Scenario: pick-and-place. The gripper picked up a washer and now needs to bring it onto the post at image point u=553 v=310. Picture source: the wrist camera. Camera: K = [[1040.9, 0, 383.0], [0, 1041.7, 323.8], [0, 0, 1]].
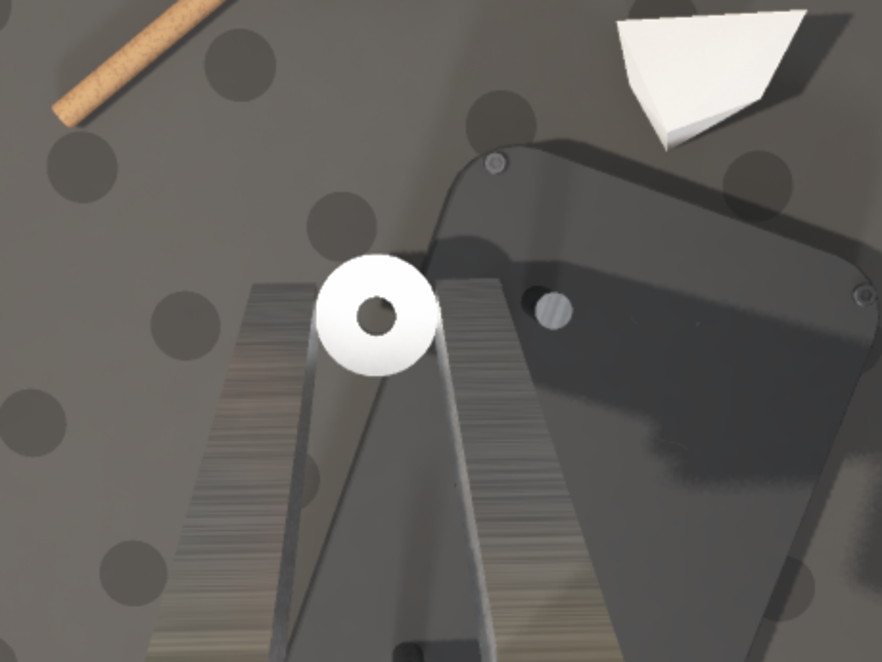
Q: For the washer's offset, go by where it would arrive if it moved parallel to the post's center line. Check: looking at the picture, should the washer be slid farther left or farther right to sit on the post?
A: Farther right
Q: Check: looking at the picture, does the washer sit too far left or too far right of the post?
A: Too far left
